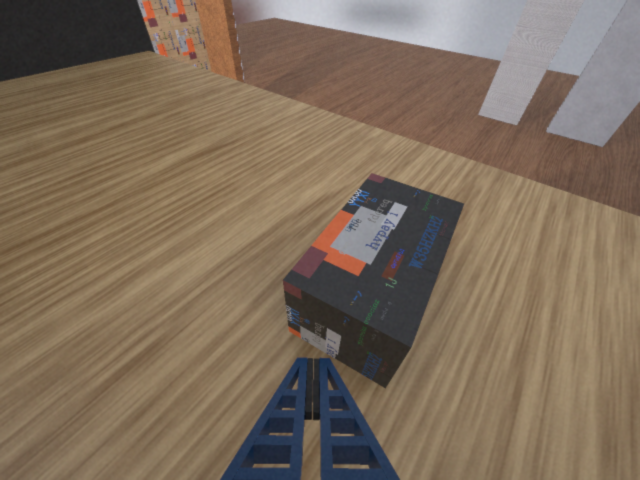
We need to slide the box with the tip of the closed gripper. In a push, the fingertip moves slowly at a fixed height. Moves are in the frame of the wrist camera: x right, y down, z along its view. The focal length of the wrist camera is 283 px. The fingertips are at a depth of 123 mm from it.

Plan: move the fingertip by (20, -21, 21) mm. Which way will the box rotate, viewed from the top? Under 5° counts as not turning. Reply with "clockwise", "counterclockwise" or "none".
none

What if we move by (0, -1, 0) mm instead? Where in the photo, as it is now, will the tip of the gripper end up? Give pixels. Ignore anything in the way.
(313, 359)

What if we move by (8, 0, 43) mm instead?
(329, 330)
